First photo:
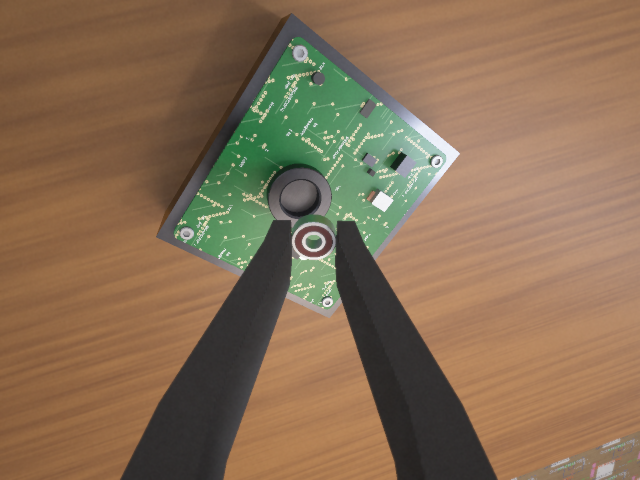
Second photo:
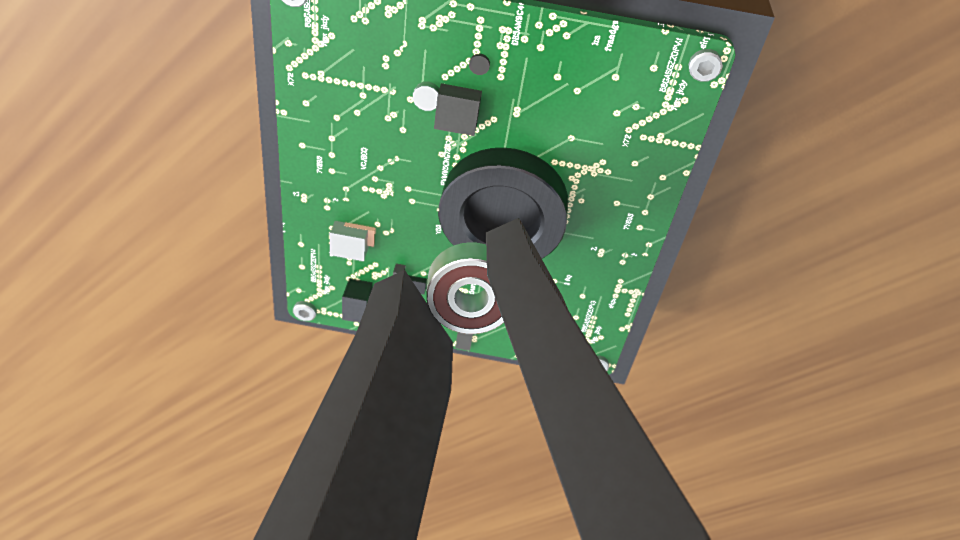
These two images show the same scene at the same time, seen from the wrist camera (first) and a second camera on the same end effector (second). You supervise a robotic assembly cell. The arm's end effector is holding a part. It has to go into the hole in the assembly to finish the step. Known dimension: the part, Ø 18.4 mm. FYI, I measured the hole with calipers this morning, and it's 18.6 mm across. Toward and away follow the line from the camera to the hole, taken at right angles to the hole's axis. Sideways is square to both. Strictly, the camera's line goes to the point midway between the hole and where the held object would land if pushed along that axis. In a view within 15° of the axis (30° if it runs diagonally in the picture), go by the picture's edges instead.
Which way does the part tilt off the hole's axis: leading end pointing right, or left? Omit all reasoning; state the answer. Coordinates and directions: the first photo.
Right
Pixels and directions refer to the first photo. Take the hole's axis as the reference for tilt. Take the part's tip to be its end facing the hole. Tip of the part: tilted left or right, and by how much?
Right by 13°
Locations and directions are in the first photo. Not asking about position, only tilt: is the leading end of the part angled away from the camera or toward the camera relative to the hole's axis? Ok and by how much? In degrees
Toward, 1°
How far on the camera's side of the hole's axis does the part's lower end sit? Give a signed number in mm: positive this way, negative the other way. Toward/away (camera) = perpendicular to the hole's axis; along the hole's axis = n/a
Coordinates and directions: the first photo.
-5.6
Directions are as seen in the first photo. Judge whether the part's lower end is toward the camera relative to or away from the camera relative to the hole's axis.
Away
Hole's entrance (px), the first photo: (300, 199)
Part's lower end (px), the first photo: (313, 233)
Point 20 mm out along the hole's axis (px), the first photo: (308, 215)
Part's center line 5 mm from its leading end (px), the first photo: (313, 239)
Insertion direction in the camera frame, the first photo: [-0.21, -0.42, 0.88]
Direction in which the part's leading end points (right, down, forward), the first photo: [-0.01, -0.52, 0.85]
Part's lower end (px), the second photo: (471, 280)
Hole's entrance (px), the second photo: (501, 220)
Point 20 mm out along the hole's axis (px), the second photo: (491, 277)
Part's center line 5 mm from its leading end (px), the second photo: (471, 293)
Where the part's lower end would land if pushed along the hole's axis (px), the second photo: (486, 204)
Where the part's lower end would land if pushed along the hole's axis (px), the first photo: (303, 210)
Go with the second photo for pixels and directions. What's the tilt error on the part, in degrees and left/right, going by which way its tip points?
6° left
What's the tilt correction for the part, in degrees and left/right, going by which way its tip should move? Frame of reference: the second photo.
6° right
